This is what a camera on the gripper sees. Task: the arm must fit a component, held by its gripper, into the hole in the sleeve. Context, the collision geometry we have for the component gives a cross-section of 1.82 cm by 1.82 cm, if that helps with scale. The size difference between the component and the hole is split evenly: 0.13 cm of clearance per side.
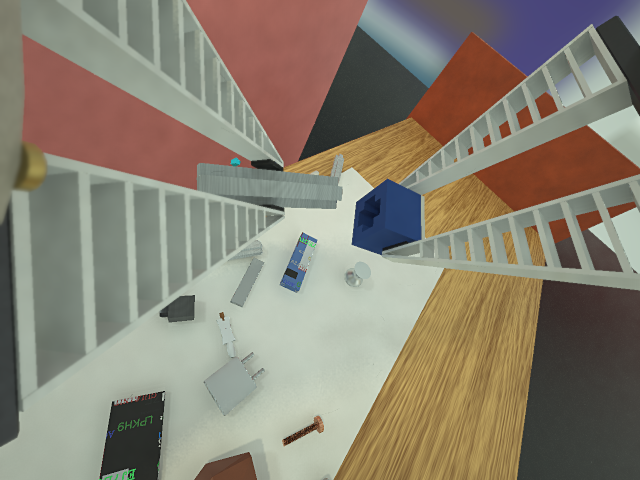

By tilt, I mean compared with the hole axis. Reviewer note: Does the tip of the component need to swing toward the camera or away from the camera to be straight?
The tip needs to swing 12° toward the camera.
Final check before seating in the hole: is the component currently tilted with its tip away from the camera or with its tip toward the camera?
It is tilted with its tip 12° away from the camera.
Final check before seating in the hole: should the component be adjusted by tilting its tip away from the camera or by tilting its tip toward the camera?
It should be adjusted by tilting its tip 12° toward the camera.
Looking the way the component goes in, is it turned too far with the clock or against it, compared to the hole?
With it
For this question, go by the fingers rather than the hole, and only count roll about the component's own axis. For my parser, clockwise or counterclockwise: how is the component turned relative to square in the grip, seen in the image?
clockwise
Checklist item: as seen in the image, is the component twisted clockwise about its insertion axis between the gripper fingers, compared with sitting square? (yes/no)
Yes
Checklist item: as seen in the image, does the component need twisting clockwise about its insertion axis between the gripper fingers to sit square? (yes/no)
No
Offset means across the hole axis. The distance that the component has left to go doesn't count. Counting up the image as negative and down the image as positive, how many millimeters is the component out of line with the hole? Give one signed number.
-3 mm
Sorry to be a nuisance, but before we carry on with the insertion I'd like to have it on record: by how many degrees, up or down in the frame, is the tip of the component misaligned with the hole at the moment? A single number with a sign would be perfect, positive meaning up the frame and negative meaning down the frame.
+16°
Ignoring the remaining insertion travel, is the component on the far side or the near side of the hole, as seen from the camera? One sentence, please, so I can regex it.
It is on the far side.
